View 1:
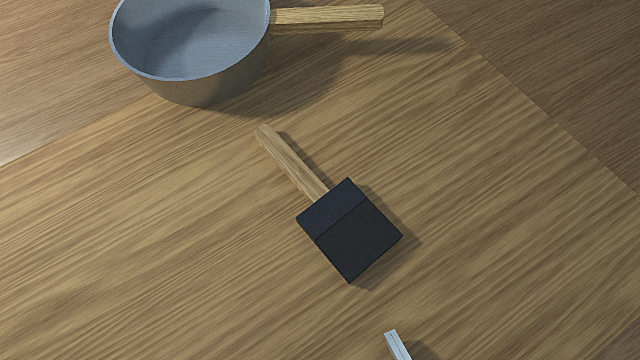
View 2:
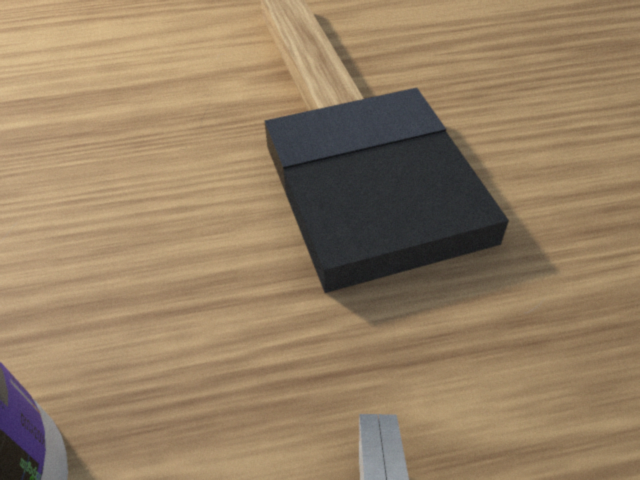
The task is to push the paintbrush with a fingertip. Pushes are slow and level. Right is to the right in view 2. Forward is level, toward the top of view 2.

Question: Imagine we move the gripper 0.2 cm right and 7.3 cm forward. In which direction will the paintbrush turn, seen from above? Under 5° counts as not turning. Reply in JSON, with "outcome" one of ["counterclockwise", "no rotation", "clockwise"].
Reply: {"outcome": "no rotation"}
